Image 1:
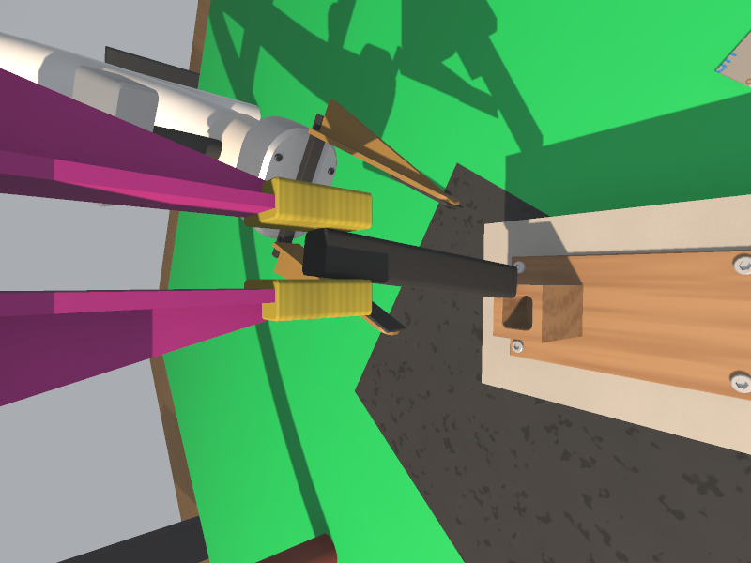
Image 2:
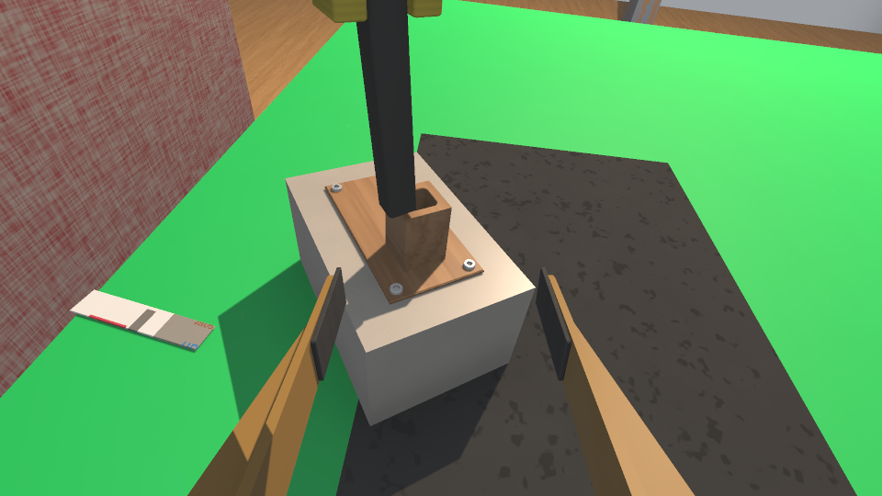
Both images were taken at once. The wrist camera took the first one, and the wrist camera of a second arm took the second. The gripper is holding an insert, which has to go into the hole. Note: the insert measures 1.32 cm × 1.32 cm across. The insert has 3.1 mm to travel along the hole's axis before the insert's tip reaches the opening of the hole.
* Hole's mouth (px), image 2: (418, 198)
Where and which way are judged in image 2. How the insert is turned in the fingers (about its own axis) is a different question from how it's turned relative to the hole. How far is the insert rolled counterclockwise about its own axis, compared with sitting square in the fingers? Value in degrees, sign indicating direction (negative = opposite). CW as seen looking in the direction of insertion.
0
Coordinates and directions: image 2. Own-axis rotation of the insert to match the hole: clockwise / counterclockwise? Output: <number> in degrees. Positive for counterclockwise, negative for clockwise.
-1
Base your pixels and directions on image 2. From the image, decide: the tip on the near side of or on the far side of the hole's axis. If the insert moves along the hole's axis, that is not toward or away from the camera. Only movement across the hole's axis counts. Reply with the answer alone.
Near side
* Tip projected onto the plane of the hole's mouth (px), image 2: (397, 210)
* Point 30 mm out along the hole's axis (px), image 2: (422, 139)
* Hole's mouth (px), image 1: (516, 312)
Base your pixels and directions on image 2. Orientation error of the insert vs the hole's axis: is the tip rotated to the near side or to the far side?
Far side
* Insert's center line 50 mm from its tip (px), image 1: (414, 267)
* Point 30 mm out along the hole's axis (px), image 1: (468, 315)
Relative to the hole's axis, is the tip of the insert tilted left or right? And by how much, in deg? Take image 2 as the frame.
Right, 5°
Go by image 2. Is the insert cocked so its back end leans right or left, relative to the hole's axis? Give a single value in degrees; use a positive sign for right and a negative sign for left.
-5
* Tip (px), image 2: (397, 205)
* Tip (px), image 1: (503, 281)
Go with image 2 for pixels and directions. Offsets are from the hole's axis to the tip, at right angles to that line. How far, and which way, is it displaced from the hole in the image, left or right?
9 mm left
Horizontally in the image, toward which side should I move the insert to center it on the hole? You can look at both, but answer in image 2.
The right.
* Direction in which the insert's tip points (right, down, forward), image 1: [0.79, 0.10, 0.60]
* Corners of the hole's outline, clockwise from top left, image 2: (397, 193), (425, 187), (438, 204), (411, 211)
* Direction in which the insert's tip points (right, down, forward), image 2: [-0.01, 0.69, 0.72]
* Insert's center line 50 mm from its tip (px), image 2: (388, 95)
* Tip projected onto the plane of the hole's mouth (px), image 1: (507, 281)
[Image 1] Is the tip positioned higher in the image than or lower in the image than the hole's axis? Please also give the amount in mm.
Higher, 13 mm
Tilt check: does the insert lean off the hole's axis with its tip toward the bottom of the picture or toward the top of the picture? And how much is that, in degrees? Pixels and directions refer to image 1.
Down, 6°
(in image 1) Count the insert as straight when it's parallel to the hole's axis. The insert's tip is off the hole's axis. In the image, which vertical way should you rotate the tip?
Up
